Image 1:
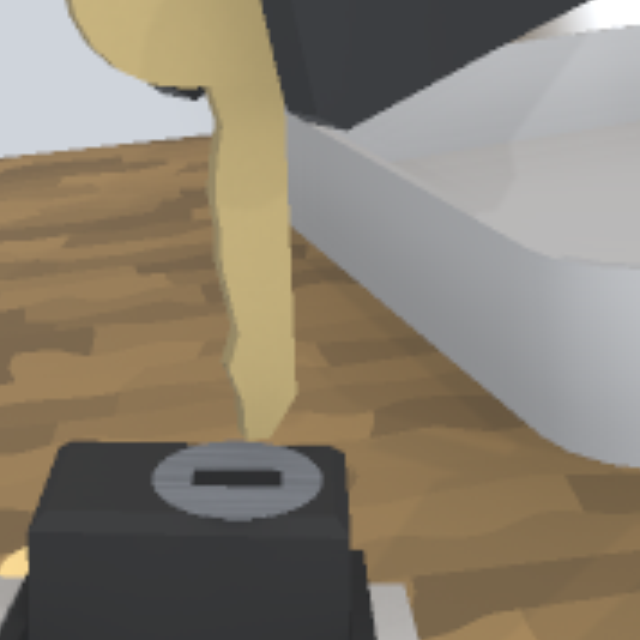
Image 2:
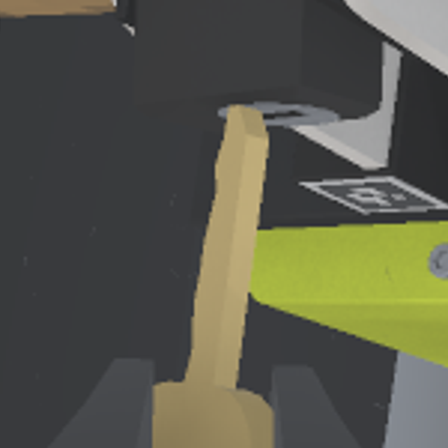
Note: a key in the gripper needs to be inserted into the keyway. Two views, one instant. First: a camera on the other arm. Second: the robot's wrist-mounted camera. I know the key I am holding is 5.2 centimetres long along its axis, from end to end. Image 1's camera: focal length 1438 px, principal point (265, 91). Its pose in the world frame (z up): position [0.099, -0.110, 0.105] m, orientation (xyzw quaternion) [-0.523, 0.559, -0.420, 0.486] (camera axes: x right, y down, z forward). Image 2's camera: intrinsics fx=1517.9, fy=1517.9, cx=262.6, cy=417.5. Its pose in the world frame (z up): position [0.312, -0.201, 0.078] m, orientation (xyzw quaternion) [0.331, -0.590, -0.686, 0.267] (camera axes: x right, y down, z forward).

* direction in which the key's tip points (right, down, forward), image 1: [0.04, 0.99, 0.11]
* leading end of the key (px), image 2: (244, 109)
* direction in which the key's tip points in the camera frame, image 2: [0.13, -0.99, 0.00]
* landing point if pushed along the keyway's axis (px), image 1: (254, 440)
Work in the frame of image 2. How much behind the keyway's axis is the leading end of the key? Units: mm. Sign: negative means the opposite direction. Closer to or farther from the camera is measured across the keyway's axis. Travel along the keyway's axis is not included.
-5
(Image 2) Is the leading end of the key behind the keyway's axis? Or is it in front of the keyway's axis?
in front
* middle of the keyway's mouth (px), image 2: (278, 115)
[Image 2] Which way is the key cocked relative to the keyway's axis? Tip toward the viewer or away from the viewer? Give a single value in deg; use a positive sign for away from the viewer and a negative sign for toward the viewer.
1.4
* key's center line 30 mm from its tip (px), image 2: (203, 418)
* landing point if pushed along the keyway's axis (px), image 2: (245, 103)
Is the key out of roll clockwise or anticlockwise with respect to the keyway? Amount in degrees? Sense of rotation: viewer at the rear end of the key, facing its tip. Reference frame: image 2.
anticlockwise, 17.0°
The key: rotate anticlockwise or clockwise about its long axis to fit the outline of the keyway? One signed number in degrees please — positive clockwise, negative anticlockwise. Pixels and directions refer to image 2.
17.0
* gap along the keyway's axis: 1 mm
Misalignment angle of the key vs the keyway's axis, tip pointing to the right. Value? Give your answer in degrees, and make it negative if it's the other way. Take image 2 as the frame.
5.3
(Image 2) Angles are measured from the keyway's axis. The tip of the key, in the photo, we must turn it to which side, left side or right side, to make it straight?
left
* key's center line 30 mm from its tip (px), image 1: (236, 39)
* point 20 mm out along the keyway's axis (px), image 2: (270, 315)
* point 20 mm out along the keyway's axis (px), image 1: (239, 208)
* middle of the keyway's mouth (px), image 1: (237, 478)
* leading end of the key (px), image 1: (254, 433)
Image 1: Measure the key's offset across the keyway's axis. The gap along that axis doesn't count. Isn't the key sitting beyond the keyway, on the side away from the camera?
Yes
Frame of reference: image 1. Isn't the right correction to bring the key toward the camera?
Yes
